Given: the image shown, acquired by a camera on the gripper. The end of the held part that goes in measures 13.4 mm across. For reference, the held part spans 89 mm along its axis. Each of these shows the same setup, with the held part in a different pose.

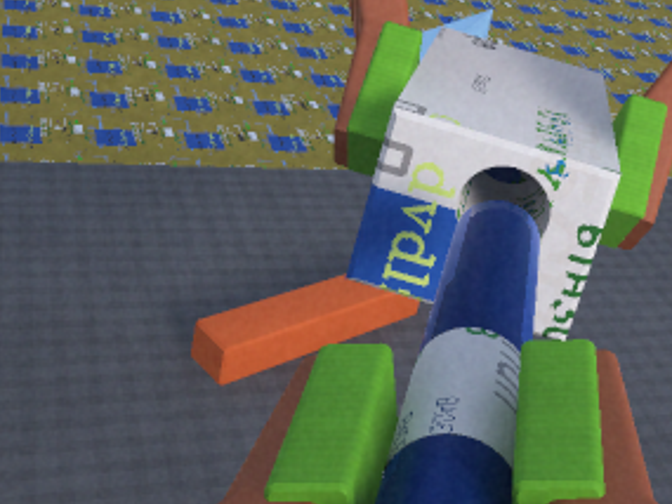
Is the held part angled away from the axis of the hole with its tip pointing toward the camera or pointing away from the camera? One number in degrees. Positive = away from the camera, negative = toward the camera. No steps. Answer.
-1

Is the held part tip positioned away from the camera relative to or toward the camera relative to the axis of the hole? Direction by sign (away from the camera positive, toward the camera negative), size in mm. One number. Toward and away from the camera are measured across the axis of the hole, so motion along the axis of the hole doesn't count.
-2.4

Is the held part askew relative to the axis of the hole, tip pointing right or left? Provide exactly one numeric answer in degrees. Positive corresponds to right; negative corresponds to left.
+1
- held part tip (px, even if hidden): [497, 238]

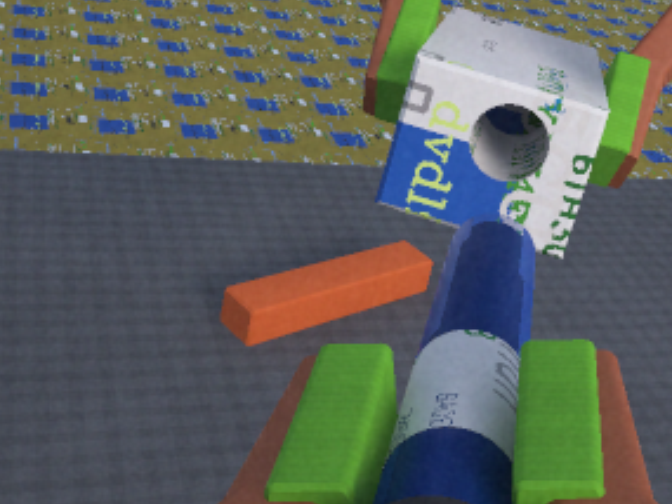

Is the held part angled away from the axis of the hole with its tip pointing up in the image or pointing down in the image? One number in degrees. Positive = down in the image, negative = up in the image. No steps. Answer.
0

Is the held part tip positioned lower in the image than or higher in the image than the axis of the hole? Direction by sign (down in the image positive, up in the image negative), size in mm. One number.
+3.8

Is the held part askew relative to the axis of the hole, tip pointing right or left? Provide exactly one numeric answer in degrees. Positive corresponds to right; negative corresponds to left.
0
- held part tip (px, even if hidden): [492, 252]

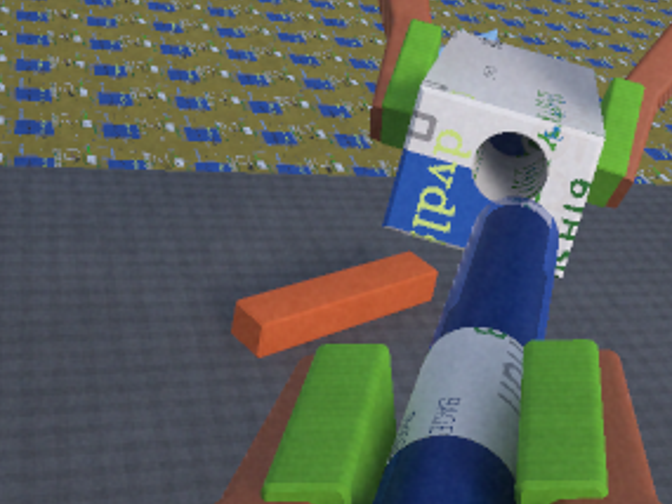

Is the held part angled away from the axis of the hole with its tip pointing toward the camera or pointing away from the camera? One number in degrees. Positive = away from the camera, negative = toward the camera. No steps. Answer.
-3

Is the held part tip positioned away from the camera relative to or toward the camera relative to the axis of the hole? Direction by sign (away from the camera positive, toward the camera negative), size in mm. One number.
-7.6

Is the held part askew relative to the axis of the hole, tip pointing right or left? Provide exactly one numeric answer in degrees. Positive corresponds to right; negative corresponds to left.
+3
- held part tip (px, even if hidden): [516, 235]

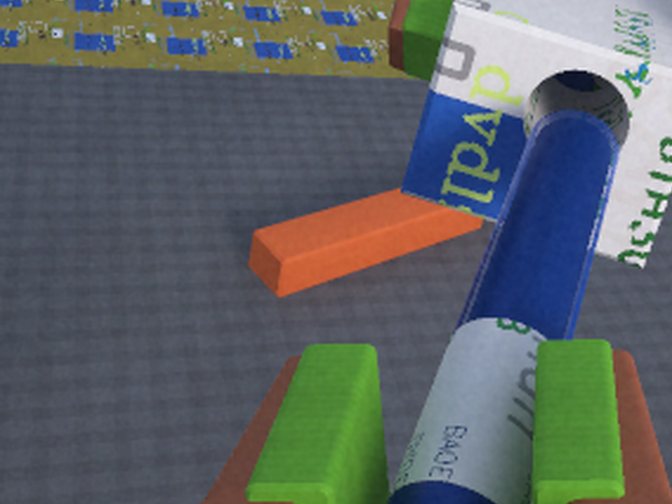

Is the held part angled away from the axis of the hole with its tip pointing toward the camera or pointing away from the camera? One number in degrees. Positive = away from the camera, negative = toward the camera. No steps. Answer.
-15

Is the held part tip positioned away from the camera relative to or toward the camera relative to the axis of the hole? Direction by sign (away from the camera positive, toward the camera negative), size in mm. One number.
+1.1

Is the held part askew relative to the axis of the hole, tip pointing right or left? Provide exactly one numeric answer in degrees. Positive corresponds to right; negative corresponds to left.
+6
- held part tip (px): [575, 144]

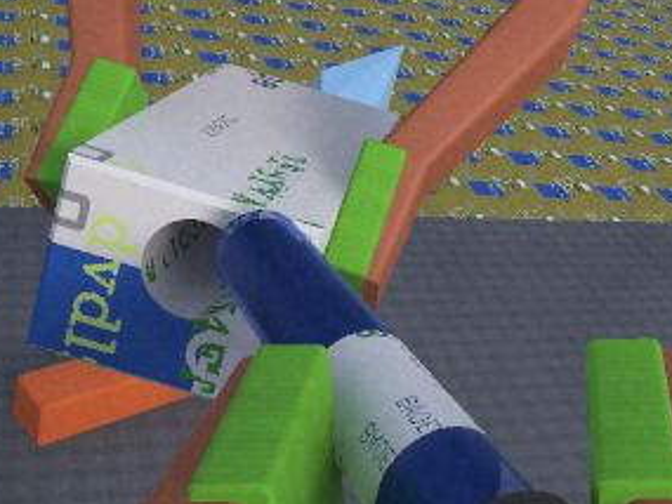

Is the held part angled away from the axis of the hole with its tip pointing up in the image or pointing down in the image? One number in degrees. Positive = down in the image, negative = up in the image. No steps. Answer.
-3

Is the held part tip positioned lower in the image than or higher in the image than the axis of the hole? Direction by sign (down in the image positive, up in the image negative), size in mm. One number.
-4.5

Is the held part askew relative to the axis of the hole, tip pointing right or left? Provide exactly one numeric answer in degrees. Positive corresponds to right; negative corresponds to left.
-31
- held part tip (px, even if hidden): [257, 250]
